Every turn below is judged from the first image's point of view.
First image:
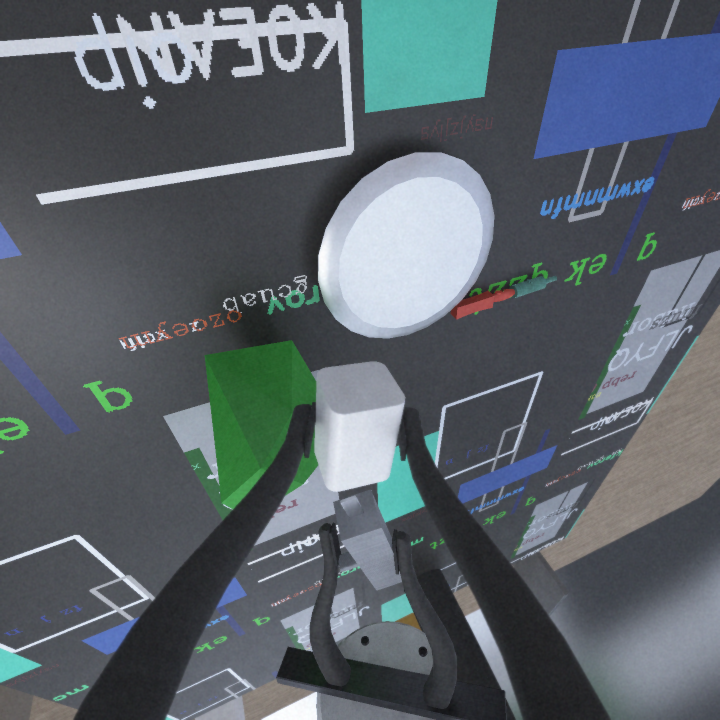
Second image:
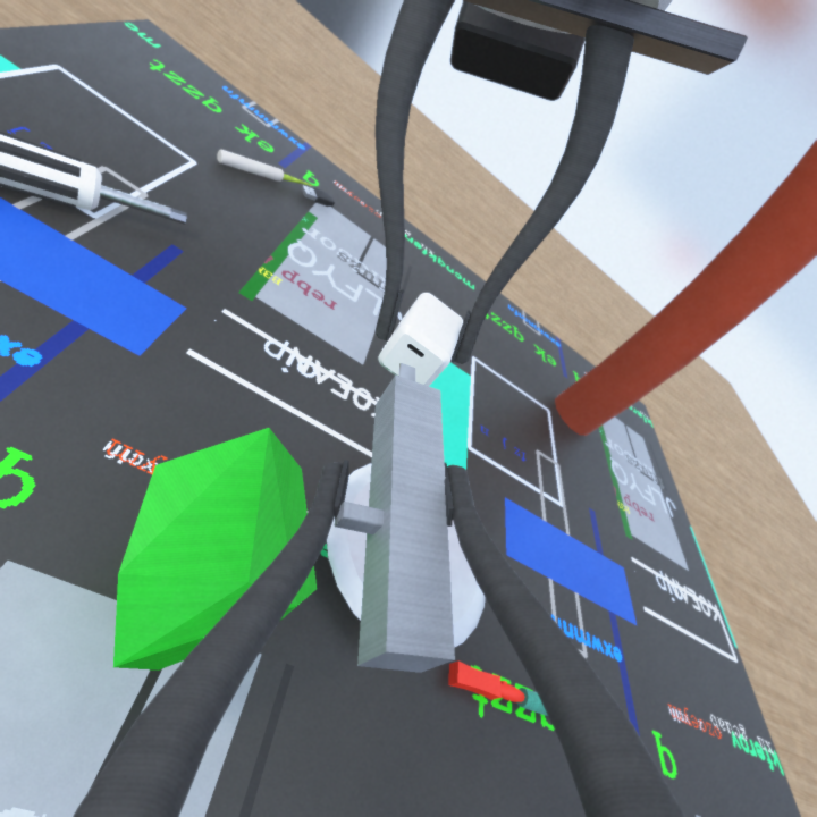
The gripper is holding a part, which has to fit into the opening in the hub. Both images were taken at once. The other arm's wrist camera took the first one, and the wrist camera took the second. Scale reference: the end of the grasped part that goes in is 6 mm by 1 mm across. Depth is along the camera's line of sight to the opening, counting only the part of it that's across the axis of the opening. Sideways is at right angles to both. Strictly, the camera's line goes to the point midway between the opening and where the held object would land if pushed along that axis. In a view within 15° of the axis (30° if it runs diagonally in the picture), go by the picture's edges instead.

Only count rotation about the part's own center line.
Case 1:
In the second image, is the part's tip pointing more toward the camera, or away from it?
away

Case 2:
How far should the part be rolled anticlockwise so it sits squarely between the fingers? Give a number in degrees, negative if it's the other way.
-24

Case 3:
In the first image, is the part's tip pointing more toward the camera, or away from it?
toward
